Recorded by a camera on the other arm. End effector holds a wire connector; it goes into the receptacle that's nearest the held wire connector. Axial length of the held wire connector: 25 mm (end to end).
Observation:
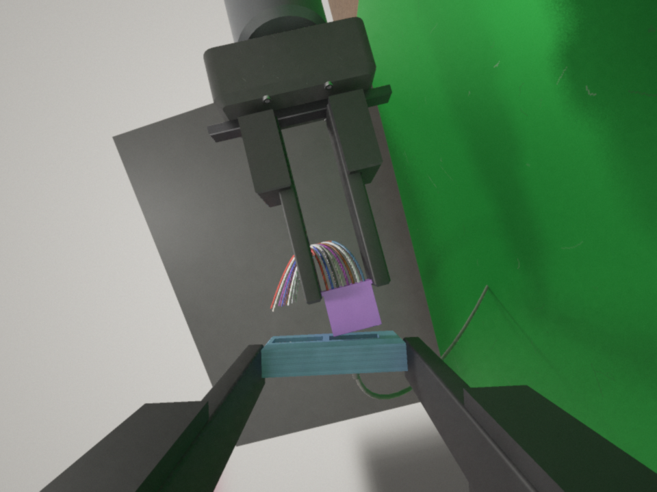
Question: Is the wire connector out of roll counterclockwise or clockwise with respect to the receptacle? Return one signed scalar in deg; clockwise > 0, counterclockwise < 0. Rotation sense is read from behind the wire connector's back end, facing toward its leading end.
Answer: -1
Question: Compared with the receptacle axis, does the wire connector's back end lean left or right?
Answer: Left
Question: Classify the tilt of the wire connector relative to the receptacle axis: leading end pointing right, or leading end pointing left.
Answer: Right
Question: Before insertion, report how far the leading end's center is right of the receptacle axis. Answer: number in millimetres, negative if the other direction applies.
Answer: +1.9
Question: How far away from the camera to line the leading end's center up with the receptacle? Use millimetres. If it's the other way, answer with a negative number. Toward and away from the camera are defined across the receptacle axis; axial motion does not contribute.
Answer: -1.5
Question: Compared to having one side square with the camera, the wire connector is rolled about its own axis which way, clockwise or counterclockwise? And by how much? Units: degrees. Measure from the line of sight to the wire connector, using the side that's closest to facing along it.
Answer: Counterclockwise, 4°
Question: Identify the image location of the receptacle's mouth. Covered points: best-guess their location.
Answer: [353, 336]
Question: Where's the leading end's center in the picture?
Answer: [356, 328]
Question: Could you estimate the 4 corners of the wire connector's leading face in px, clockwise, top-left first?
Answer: [333, 333], [378, 321], [381, 324], [333, 337]
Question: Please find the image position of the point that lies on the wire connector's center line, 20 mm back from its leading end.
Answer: [347, 293]
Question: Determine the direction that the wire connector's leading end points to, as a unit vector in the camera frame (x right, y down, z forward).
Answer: [0.25, 0.97, -0.08]
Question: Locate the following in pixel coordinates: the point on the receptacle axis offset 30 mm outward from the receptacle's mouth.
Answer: [350, 282]
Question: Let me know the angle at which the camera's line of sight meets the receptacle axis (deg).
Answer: 76°
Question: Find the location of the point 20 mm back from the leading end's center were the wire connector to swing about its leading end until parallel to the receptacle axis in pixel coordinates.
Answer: [354, 292]
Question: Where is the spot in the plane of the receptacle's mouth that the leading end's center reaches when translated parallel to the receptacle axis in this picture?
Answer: [357, 336]
